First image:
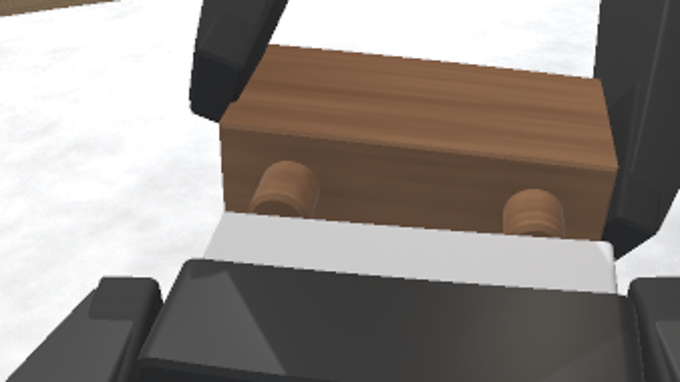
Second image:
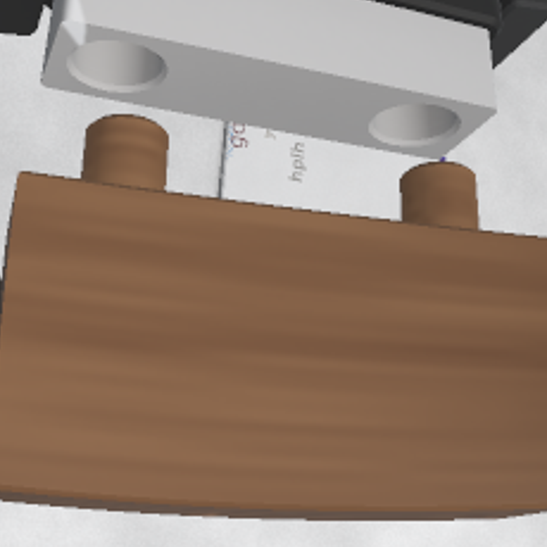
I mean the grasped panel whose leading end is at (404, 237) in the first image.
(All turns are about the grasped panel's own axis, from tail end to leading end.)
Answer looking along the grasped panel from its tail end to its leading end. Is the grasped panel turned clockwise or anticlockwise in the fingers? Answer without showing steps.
Clockwise
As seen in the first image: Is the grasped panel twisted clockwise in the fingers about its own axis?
No
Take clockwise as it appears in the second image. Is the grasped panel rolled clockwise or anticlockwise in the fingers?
Clockwise
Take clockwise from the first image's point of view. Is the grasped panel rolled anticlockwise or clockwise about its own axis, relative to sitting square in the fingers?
Anticlockwise
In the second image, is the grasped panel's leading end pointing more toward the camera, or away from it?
Away
